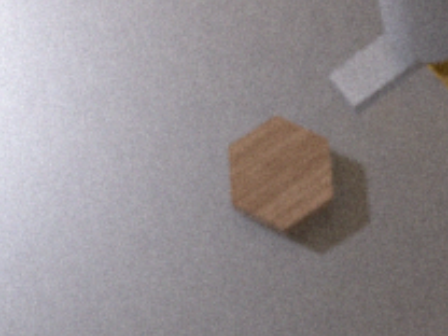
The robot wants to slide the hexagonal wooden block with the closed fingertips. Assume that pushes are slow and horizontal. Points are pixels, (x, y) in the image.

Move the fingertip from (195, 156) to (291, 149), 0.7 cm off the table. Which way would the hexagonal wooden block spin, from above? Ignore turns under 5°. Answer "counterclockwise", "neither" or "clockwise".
clockwise
